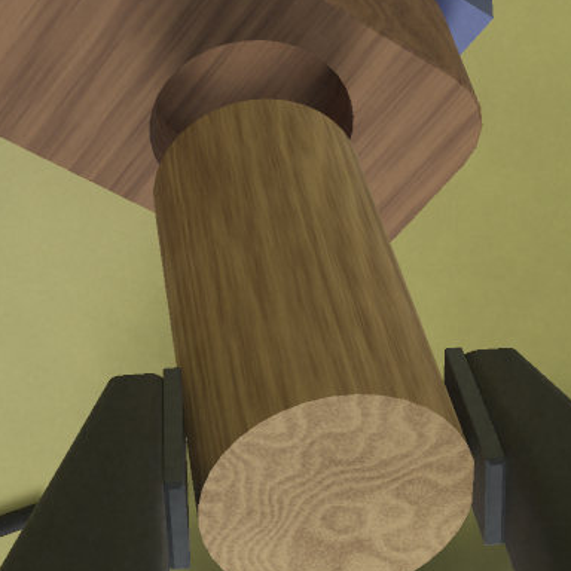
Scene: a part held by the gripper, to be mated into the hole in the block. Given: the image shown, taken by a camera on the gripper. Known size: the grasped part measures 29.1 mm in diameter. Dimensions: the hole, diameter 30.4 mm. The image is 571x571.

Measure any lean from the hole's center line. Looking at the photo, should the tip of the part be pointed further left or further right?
It should be pointed further right.
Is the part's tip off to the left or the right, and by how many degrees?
The left, 3°
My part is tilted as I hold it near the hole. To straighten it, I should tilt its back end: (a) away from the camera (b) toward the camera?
a
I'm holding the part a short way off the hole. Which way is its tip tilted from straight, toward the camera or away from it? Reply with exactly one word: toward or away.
away
